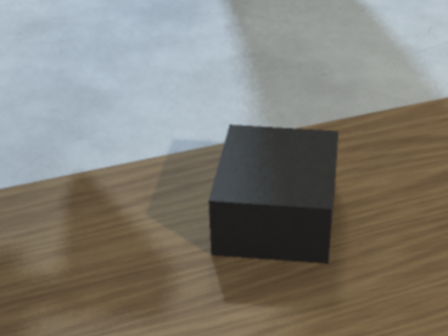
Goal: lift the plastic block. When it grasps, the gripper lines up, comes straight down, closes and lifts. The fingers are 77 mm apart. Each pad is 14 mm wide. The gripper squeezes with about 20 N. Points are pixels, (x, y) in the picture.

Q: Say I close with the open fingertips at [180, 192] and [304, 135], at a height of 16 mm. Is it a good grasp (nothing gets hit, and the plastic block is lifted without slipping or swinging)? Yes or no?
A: No
